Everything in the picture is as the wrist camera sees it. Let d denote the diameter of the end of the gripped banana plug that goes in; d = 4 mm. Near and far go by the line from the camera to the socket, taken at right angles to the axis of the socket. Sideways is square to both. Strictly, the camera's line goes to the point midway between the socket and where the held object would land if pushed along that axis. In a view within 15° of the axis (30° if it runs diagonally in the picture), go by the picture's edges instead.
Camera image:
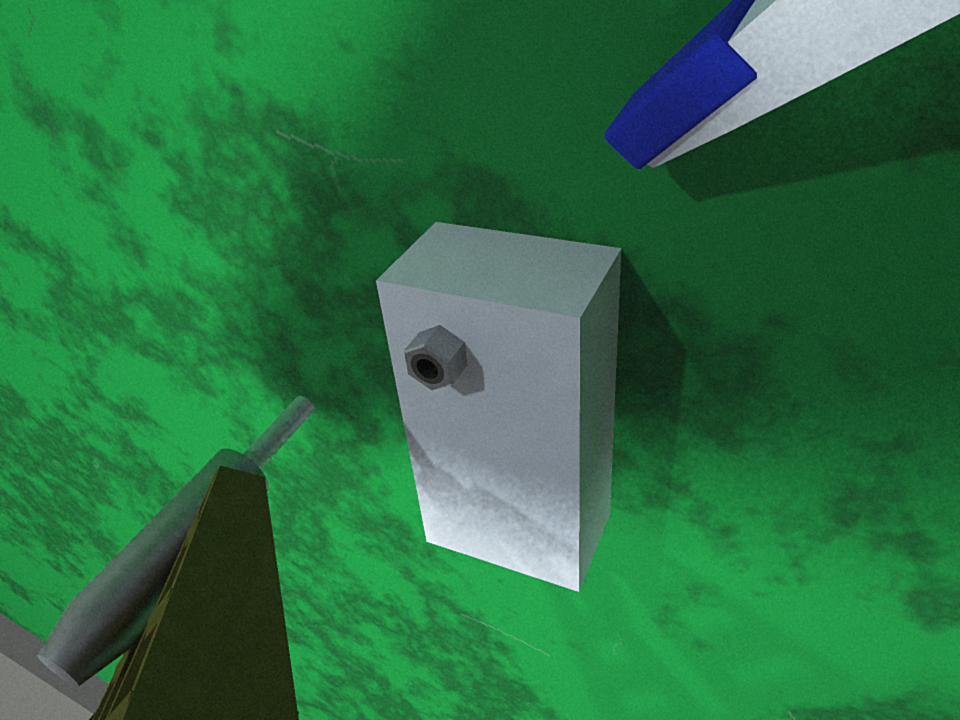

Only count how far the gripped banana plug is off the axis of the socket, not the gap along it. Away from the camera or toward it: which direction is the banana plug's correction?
Toward the camera.

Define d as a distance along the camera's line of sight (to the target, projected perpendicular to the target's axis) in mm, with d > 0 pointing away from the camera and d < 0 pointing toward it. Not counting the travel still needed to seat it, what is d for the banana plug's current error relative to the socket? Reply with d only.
19.7

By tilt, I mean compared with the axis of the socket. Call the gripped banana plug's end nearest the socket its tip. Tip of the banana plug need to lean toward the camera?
No

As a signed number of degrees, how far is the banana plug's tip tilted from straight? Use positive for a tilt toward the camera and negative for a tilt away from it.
+2°

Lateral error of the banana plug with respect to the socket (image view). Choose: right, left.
Left

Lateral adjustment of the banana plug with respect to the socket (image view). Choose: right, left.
Right

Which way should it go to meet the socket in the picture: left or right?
Right
